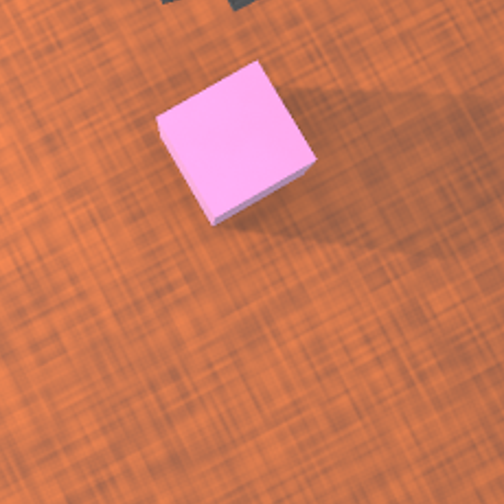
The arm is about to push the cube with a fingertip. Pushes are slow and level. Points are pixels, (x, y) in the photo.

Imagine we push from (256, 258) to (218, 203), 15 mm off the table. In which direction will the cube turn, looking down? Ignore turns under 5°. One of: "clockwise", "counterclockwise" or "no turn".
clockwise

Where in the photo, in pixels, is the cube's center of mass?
(233, 147)
